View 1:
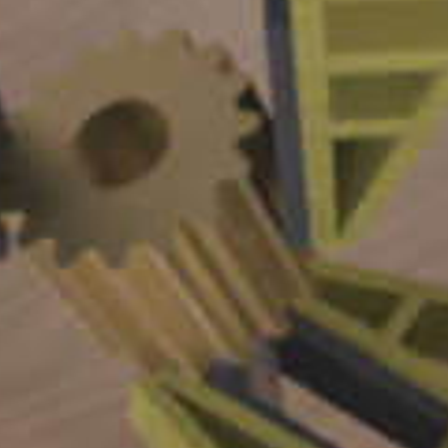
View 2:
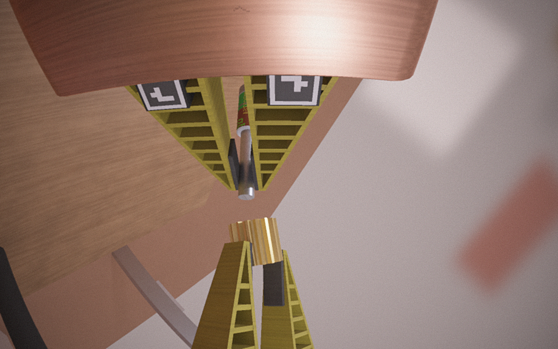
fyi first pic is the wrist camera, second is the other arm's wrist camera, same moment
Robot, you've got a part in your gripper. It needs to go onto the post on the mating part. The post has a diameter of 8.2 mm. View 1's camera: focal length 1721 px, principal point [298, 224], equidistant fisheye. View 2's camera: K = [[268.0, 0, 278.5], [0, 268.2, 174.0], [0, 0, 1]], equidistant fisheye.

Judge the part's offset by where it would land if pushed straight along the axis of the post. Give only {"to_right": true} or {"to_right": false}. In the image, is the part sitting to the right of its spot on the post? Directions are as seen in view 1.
{"to_right": false}

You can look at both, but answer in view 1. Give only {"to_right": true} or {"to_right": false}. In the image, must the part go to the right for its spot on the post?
{"to_right": true}

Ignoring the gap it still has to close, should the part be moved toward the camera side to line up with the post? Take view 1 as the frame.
No

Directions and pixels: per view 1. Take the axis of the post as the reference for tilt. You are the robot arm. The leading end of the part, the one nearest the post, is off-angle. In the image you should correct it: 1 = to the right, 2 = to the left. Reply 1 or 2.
2
